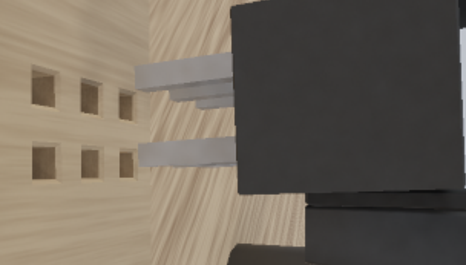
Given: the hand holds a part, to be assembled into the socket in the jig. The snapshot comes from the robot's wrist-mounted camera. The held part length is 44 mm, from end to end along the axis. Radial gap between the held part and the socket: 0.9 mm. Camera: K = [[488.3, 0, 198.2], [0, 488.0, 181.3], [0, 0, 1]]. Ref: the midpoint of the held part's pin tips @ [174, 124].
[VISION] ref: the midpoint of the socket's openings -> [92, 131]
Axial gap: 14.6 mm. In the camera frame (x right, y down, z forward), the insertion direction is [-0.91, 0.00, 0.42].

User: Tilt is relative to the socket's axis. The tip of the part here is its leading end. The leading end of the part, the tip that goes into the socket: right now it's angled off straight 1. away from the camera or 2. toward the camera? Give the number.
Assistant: 2
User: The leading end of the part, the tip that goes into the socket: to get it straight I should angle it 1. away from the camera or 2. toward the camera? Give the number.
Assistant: 1
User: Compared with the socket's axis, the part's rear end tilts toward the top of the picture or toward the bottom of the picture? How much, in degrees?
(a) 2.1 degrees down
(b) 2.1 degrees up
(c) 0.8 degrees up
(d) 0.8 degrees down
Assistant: b
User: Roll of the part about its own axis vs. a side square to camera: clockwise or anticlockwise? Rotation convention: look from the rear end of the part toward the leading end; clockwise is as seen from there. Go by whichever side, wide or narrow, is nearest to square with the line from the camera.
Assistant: Clockwise
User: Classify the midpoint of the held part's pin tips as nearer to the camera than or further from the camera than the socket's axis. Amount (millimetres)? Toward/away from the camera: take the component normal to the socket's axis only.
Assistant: Further, 4.8 mm
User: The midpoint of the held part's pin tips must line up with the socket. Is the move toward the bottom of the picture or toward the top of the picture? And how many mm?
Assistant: Down, 0.6 mm
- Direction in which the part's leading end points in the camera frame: [-0.92, 0.04, 0.38]
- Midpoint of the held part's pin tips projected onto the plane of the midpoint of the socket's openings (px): [107, 127]
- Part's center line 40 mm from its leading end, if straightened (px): [417, 112]
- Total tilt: 3.4 degrees
